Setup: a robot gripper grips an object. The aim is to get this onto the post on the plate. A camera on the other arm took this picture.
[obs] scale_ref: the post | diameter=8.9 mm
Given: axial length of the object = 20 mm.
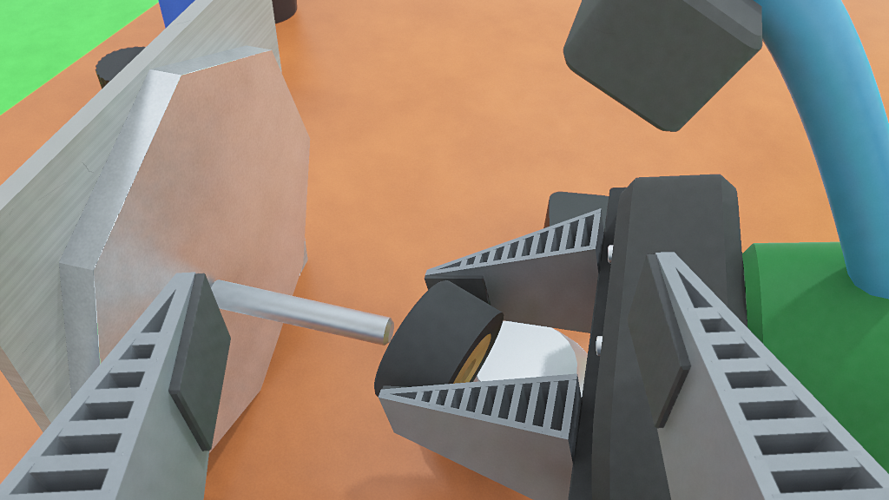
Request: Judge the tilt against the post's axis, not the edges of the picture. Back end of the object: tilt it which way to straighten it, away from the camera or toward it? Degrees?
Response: Away from the camera, 5°

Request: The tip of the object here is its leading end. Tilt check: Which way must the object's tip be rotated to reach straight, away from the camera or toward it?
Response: The tip must be rotated 5° toward the camera.

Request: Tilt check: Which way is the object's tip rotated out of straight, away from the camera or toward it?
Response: The tip is rotated 5° away from the camera.

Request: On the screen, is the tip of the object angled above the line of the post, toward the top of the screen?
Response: Yes

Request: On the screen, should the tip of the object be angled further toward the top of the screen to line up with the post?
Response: No

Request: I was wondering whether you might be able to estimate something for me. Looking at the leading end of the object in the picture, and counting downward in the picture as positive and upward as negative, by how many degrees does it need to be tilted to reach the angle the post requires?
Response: +19°
